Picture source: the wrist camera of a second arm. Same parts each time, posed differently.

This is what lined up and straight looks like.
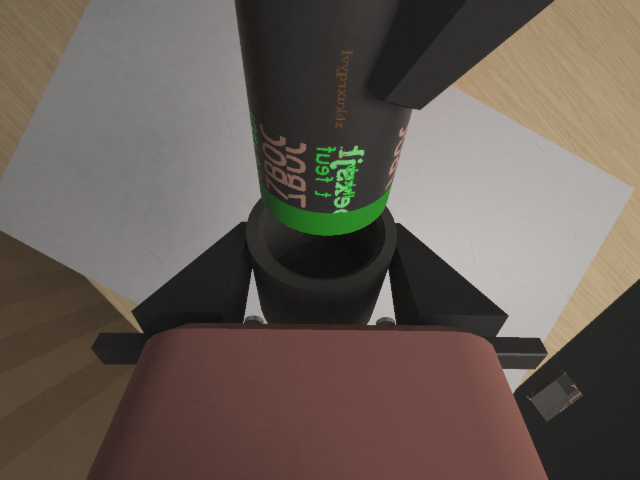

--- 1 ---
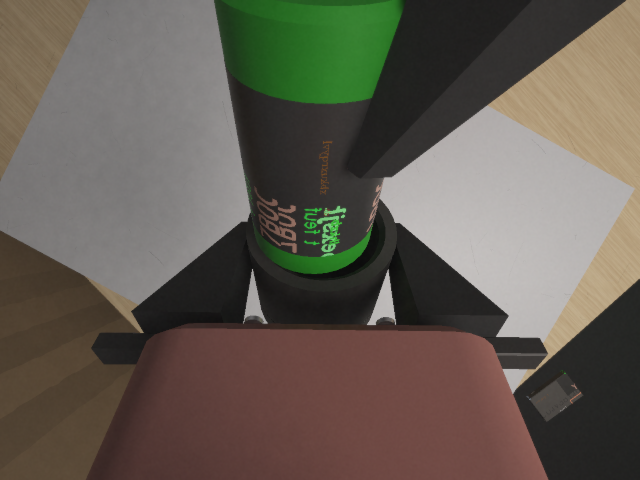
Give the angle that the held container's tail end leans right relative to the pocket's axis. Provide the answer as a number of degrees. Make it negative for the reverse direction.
0

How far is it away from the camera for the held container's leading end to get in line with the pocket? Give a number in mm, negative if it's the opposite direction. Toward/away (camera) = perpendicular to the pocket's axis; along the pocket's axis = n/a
2
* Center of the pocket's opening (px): (321, 225)

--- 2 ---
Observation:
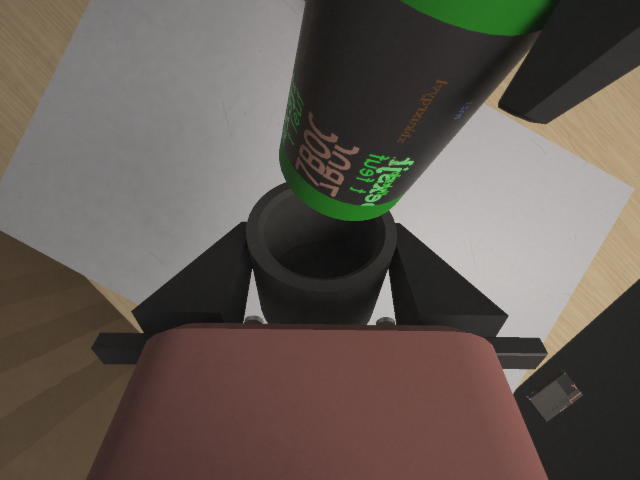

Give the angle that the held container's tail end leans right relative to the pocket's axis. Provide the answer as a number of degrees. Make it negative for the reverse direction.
12

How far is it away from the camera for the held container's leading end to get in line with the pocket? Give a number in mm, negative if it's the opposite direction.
-4
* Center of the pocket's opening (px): (321, 225)

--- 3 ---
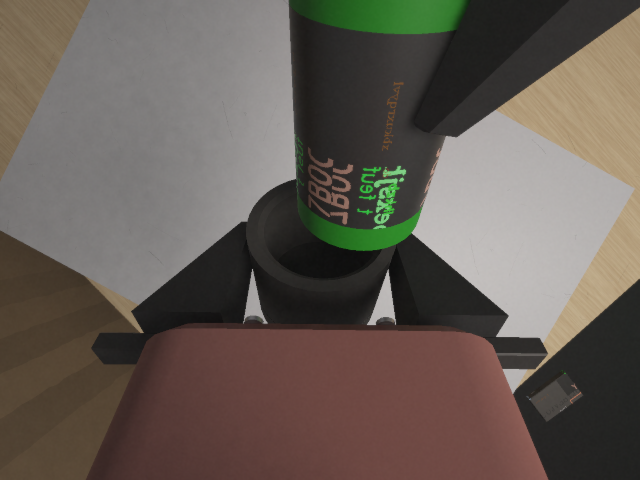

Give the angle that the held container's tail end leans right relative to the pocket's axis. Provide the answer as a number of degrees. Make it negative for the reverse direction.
-2
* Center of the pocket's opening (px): (321, 225)
